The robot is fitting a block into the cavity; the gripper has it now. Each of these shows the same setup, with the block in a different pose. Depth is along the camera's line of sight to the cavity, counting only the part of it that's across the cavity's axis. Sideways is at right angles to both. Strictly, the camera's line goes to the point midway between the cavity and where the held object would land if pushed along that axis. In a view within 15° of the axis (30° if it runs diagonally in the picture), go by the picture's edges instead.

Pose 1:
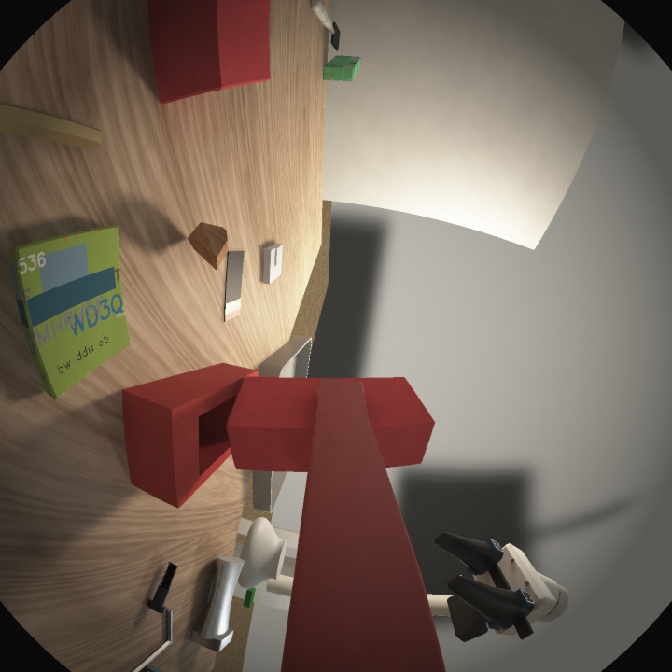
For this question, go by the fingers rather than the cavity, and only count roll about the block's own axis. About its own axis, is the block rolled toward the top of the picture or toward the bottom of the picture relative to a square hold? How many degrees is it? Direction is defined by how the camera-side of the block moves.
5° up

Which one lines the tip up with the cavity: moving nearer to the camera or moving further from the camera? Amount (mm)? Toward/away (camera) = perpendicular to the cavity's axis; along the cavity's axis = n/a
5 mm nearer
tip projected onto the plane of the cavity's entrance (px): (229, 417)
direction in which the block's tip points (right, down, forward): [-0.99, -0.02, -0.12]

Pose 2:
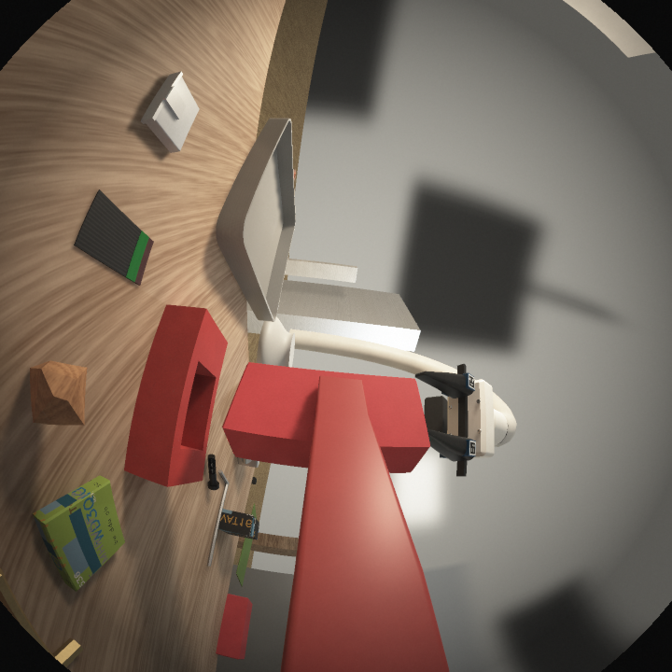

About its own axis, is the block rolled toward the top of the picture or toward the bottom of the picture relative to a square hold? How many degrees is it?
13° down

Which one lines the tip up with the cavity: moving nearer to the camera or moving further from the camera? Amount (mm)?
0 mm
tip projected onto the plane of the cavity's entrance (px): (200, 401)
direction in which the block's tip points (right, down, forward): [-0.99, -0.10, -0.02]

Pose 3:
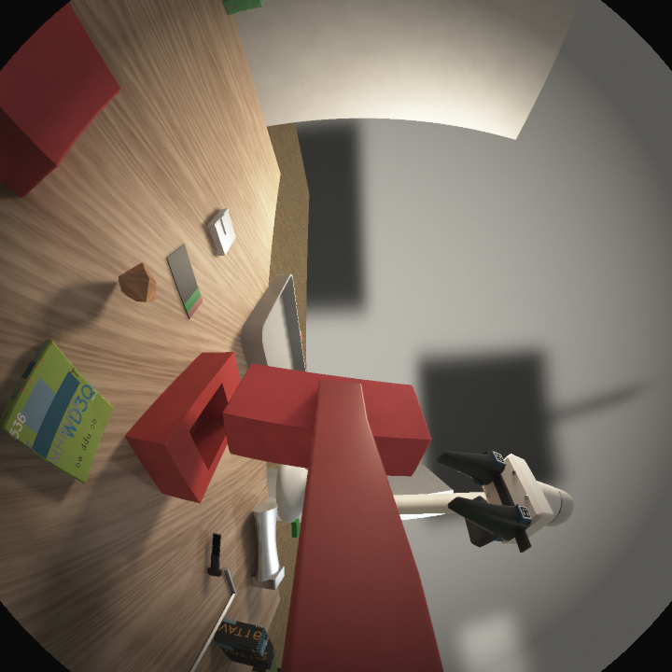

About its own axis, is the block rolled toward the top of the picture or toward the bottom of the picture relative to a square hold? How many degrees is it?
0°

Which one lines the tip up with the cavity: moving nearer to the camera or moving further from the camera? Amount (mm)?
8 mm further
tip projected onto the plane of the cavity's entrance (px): (207, 404)
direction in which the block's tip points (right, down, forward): [-0.99, -0.14, -0.03]

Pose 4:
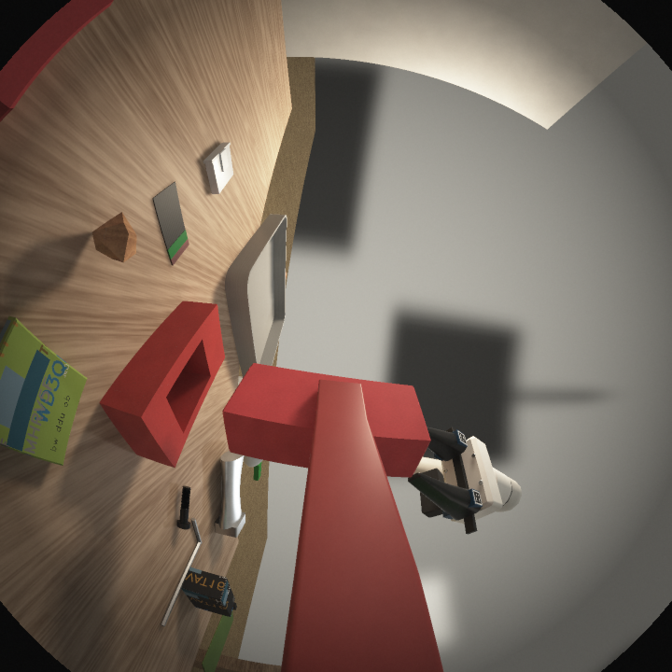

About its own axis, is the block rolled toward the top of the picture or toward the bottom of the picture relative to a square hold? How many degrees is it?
0°
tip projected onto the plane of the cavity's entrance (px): (191, 395)
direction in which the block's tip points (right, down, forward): [-0.99, -0.14, 0.00]

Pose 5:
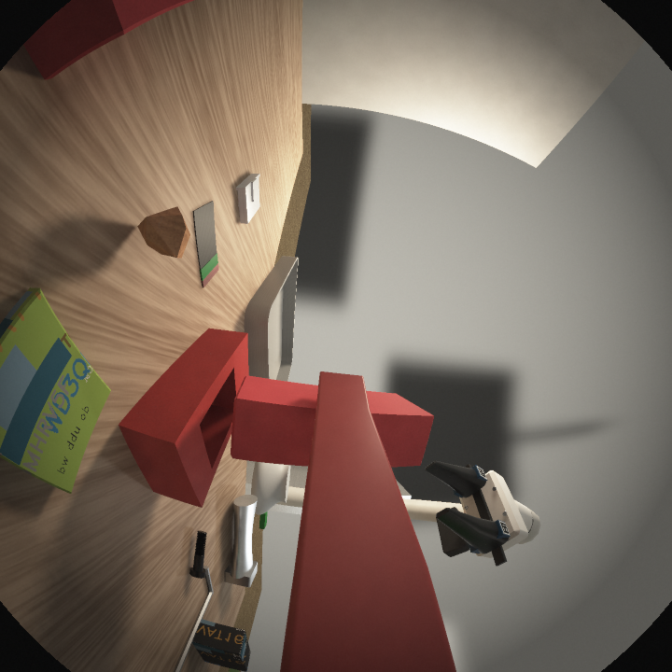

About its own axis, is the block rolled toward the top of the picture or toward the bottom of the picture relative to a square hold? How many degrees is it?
22° up
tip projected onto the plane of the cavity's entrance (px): (222, 409)
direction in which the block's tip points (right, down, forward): [-0.96, -0.16, -0.24]

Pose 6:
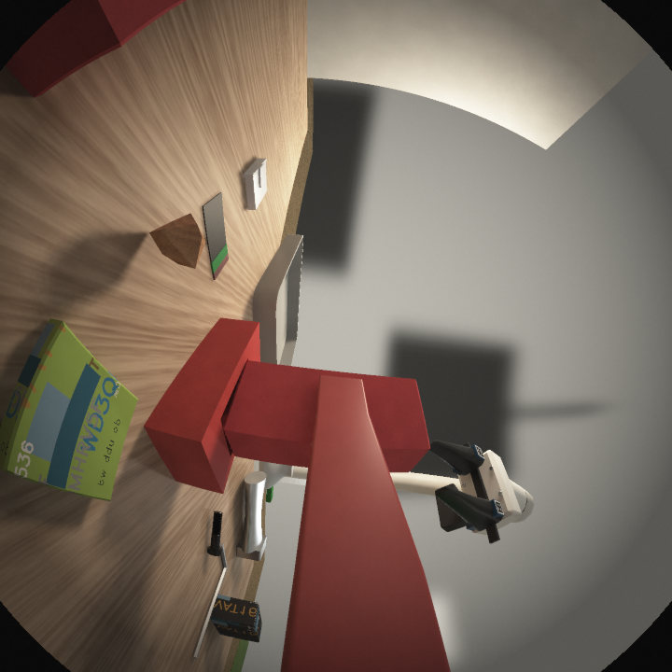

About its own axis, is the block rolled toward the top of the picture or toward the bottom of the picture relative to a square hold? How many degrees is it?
15° down

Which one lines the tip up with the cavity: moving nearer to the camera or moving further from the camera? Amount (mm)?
0 mm
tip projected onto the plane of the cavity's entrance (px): (238, 407)
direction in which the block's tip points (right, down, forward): [-0.99, -0.12, -0.05]

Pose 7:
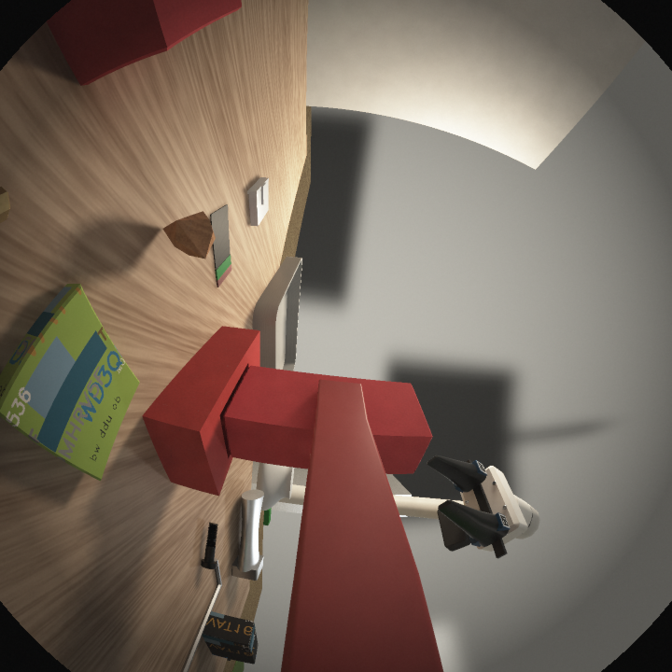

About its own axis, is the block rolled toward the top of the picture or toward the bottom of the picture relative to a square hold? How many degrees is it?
0°

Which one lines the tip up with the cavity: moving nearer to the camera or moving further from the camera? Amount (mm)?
0 mm
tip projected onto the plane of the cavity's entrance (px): (237, 408)
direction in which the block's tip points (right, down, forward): [-0.99, -0.12, -0.05]

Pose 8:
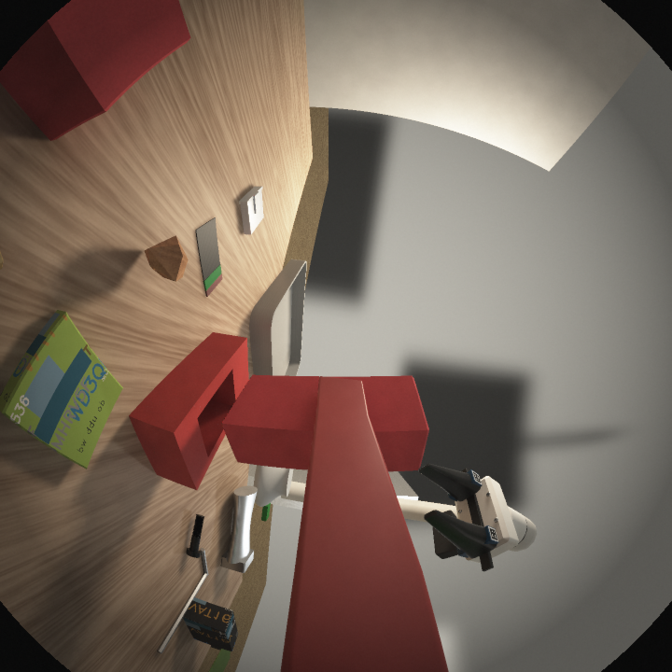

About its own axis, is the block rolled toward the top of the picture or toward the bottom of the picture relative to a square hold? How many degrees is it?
0°

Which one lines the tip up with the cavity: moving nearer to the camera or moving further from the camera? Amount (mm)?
0 mm
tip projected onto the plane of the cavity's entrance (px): (220, 411)
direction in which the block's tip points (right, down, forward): [-1.00, 0.01, 0.09]
